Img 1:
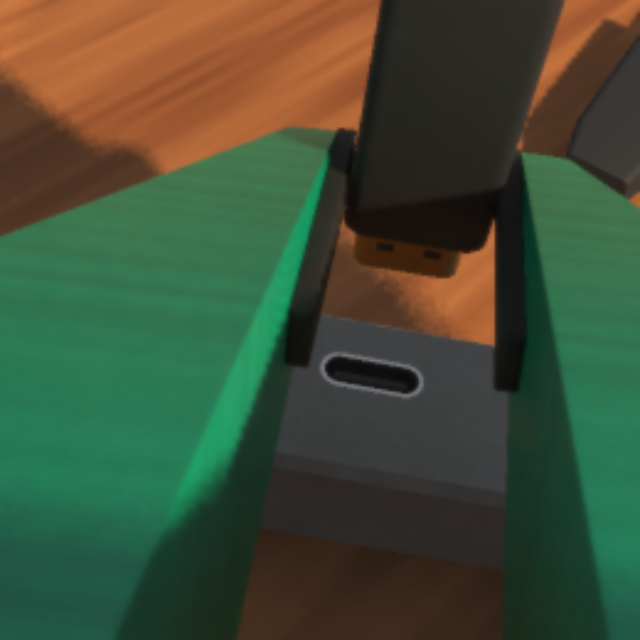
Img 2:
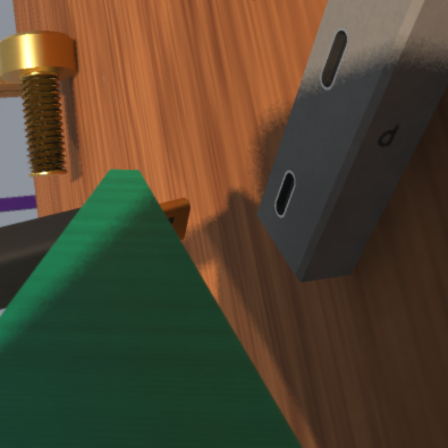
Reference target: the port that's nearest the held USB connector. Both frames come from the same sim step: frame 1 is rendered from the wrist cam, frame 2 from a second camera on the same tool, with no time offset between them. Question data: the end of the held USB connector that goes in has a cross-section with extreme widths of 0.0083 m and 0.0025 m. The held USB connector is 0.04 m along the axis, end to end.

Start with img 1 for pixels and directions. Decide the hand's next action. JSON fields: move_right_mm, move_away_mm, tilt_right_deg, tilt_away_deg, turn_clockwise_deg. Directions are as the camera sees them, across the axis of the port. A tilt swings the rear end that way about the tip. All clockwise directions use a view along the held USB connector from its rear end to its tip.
{"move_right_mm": -0.2, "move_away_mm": 2.9, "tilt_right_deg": 1, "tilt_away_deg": 9, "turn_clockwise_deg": 0}

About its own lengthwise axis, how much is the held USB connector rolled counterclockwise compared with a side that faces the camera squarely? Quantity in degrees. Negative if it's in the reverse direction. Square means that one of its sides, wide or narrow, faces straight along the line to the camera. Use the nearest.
5.2
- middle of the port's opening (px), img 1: (372, 375)
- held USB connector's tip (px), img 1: (405, 260)
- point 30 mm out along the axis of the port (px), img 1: (436, 134)
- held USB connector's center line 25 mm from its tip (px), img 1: (455, 53)
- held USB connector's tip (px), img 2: (184, 218)
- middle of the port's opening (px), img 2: (285, 194)
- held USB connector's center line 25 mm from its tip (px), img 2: (26, 261)
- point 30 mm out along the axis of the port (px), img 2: (110, 212)
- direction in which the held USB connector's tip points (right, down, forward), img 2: [0.91, -0.21, 0.37]
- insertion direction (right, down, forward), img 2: [0.96, -0.08, 0.27]
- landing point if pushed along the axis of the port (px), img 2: (293, 206)
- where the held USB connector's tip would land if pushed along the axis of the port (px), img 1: (366, 402)

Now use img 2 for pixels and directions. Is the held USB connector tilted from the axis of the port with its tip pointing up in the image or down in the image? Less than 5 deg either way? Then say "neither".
up
